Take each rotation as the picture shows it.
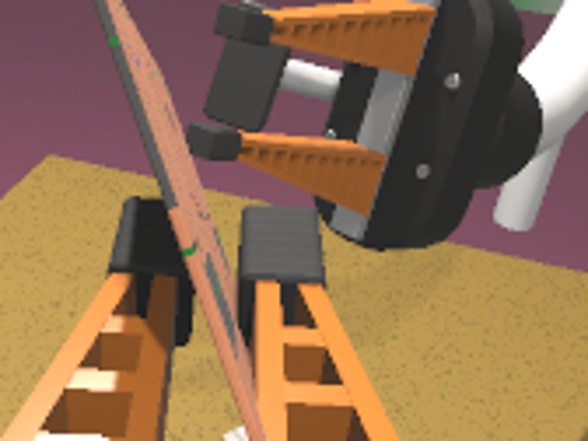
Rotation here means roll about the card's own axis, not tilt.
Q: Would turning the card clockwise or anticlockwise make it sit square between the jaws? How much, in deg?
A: Clockwise, 22.9°
